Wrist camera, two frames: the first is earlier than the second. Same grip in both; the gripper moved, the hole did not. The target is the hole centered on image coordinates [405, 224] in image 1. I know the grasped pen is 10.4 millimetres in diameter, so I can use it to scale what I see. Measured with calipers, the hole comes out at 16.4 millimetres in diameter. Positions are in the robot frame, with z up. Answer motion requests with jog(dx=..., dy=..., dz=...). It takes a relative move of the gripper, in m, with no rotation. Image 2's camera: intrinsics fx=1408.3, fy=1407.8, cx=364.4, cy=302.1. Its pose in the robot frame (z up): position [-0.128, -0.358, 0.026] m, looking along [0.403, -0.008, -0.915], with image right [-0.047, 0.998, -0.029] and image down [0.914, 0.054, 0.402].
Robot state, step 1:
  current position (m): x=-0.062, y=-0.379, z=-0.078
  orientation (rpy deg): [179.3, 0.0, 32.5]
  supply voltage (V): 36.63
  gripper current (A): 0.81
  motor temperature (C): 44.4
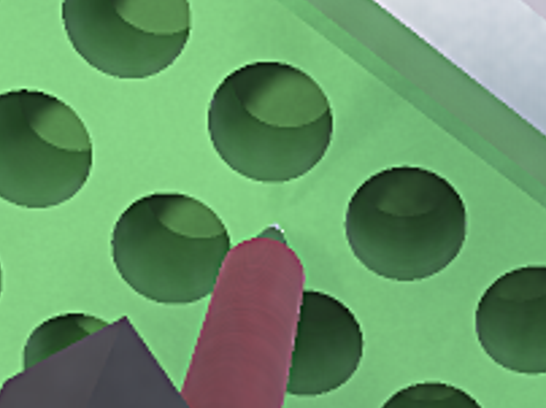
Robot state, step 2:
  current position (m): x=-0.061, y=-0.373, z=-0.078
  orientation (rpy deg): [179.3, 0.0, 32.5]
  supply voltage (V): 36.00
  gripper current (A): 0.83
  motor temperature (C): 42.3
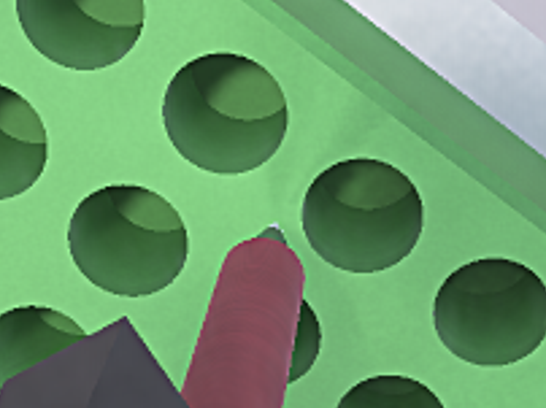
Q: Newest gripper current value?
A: 0.83 A

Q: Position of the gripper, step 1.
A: x=-0.062, y=-0.379, z=-0.078
